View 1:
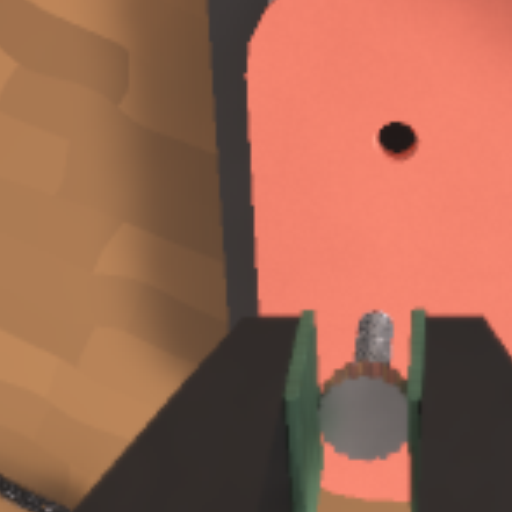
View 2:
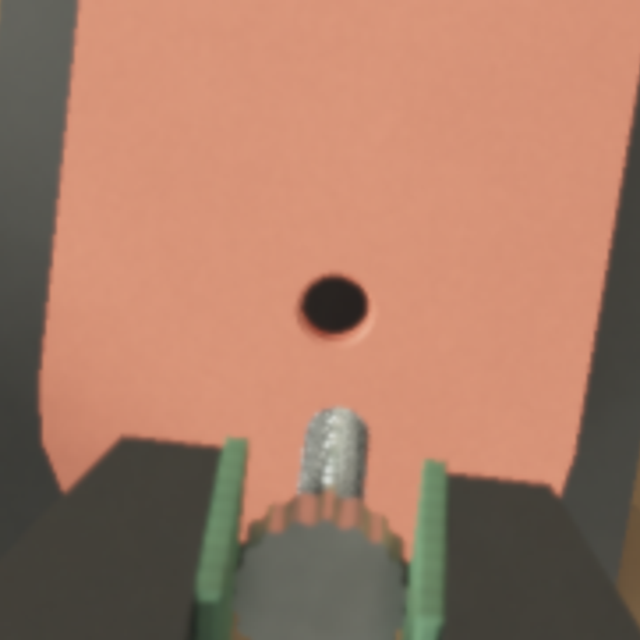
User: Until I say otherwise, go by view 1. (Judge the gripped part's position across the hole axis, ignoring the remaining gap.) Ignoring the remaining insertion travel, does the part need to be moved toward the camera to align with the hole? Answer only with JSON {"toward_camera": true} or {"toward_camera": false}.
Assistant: {"toward_camera": true}

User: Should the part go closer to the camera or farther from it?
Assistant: Closer

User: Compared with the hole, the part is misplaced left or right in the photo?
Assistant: Right

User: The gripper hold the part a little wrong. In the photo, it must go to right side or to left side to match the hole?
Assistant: Left side

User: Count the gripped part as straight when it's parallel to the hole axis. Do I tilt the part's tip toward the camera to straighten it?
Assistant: Yes.
